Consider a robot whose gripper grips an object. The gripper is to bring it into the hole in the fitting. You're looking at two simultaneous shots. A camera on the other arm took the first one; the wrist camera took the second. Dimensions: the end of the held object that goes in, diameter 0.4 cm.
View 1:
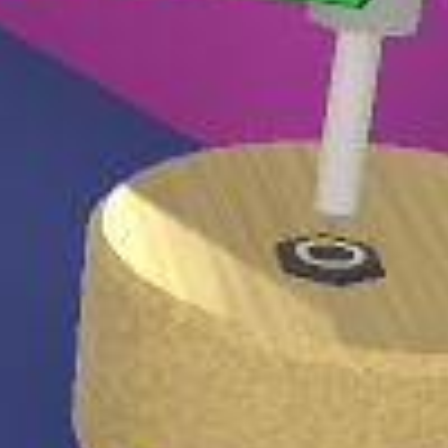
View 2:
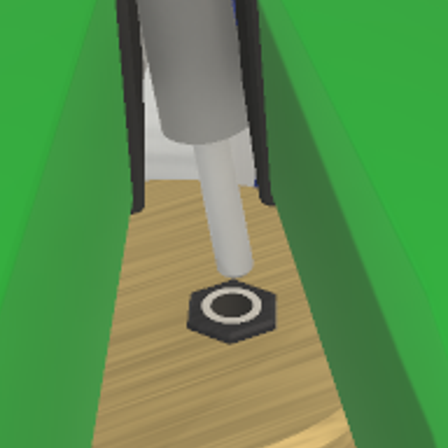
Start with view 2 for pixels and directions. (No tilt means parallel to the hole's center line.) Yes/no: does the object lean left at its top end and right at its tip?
yes

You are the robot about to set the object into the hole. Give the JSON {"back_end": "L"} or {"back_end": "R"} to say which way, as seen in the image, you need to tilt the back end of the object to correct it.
{"back_end": "R"}

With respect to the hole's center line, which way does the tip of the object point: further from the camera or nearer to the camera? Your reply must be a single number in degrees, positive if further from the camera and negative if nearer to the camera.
0

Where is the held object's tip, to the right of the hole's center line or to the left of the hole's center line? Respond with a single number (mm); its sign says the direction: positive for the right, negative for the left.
1

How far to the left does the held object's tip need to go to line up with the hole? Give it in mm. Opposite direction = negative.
1
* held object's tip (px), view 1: (334, 215)
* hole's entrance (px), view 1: (330, 253)
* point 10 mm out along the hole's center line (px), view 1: (342, 152)
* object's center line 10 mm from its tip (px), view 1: (349, 109)
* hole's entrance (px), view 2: (231, 305)
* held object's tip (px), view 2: (236, 270)
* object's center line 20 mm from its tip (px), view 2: (203, 103)
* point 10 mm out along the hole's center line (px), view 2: (225, 222)
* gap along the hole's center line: 4 mm
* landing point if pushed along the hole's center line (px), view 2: (238, 304)
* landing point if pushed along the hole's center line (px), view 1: (329, 256)
